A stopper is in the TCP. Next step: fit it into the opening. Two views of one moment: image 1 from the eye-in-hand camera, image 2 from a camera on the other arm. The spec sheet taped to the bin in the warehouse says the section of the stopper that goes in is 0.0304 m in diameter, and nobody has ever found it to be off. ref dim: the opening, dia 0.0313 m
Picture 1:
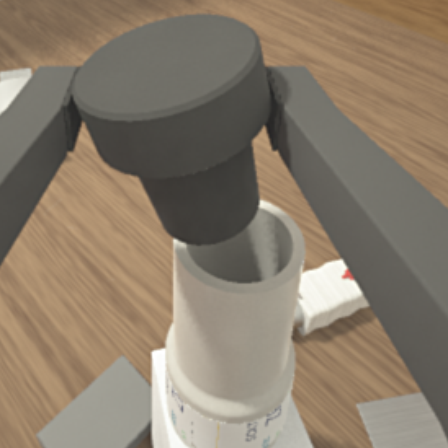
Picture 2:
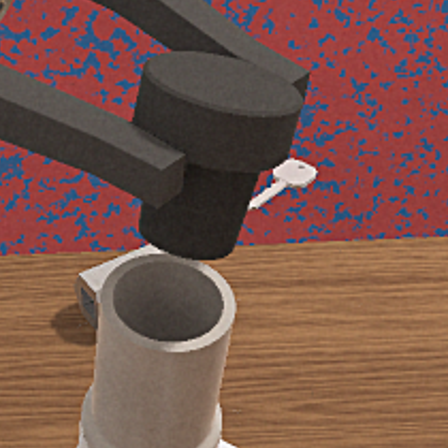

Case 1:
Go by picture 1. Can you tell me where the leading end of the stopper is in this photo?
(209, 203)
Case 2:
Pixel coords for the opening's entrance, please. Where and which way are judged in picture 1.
(238, 238)
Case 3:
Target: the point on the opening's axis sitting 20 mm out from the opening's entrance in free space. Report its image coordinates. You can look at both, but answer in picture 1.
(243, 184)
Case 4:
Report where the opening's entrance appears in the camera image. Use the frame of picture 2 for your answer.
(168, 300)
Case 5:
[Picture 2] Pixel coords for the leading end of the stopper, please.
(186, 234)
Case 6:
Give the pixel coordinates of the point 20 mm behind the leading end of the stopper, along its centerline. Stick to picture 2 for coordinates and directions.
(202, 170)
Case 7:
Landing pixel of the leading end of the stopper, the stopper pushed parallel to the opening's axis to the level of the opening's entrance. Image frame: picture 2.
(180, 277)
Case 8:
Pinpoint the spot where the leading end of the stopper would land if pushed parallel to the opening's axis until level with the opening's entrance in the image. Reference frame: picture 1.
(207, 248)
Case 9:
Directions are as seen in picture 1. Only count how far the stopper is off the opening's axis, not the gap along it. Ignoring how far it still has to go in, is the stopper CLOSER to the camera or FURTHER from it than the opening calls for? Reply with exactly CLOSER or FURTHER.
CLOSER
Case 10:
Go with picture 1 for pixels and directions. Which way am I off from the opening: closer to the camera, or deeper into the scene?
Closer to the camera.
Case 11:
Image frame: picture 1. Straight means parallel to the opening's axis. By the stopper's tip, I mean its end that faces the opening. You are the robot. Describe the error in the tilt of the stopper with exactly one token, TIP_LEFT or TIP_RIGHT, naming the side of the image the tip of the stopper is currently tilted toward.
TIP_RIGHT
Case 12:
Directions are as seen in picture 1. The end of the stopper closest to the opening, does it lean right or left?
It leans right.
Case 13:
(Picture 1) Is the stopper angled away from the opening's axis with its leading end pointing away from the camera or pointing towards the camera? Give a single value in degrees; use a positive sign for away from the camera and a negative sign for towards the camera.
6
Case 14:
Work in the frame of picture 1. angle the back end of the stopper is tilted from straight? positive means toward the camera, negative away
+6°
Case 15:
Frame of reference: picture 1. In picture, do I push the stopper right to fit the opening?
Yes
